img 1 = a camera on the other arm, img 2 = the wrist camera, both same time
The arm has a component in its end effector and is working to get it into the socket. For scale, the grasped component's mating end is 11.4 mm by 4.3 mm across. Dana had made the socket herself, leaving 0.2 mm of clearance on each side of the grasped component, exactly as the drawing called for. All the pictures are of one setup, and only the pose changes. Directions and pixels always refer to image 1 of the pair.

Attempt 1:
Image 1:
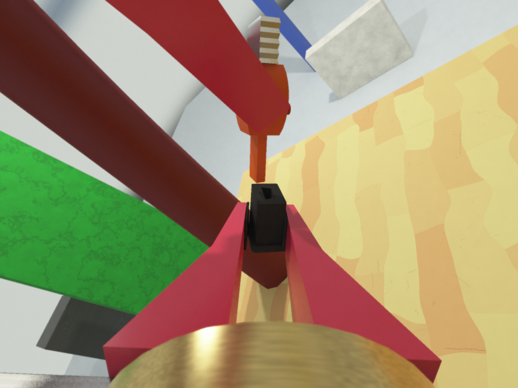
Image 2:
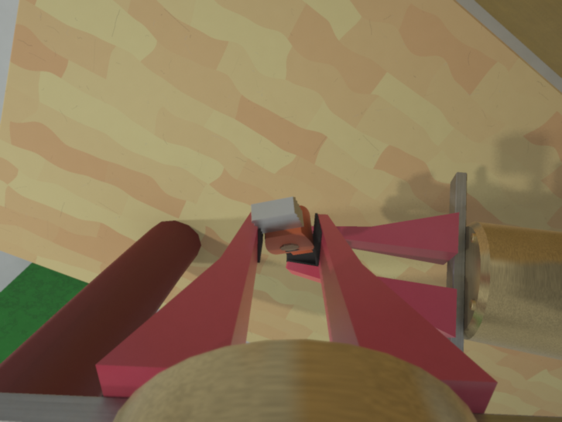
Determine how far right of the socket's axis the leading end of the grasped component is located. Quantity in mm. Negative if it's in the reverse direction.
-5.4
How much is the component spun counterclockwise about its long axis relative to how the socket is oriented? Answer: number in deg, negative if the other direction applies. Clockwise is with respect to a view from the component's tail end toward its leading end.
+7
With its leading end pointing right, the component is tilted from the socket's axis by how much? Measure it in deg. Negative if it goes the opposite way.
+2
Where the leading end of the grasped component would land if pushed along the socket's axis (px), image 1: (256,193)
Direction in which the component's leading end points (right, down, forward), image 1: [-0.04, 0.95, 0.32]

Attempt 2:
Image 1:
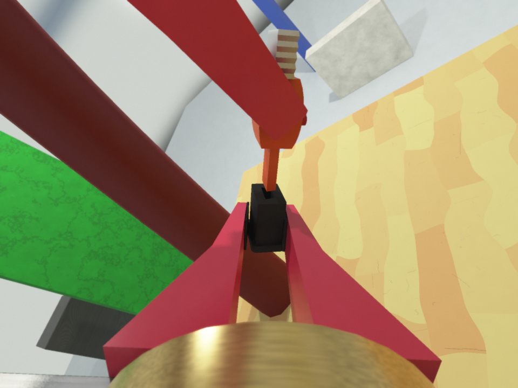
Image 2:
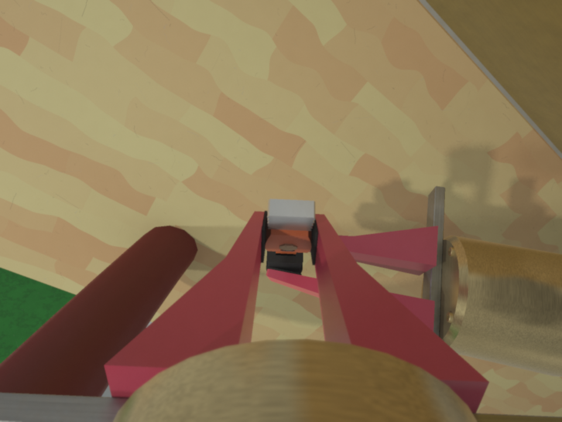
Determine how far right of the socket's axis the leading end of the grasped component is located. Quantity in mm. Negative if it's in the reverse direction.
0.0
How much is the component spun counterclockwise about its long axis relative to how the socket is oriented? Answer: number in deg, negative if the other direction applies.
0
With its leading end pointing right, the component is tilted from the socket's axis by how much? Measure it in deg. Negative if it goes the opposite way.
0
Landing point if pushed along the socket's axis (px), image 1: (268,193)
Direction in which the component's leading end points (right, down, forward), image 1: [-0.06, 0.88, 0.47]

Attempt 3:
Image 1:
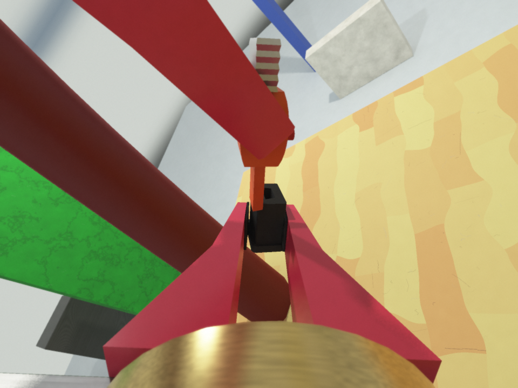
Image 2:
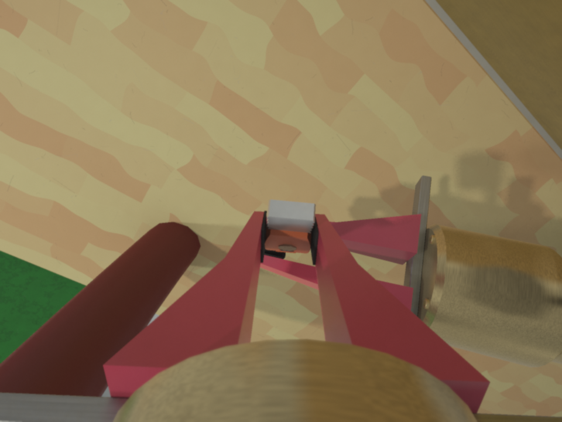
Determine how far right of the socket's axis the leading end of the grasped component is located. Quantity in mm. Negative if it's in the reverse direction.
-4.9
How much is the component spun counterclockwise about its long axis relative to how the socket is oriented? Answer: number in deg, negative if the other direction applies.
-1
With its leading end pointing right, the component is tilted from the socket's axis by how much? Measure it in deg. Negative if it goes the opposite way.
+1
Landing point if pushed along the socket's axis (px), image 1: (255,205)
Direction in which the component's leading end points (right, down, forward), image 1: [-0.05, 0.88, 0.47]

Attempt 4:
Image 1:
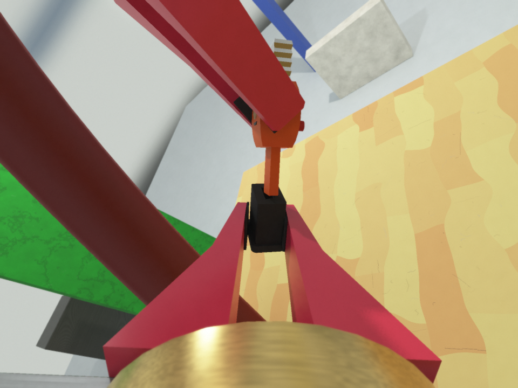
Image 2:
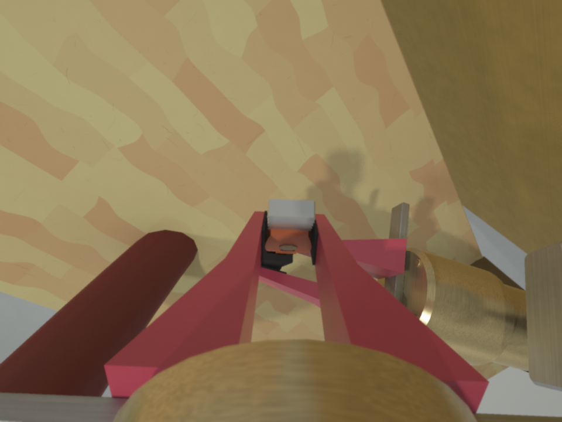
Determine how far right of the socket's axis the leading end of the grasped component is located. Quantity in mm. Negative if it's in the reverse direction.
+1.3
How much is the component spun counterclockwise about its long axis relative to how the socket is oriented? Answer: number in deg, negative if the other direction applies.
0
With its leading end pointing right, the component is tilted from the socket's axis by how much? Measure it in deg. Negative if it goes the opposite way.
+3
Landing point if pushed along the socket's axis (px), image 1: (270,197)
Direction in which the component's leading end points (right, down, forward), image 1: [-0.04, 0.99, 0.13]
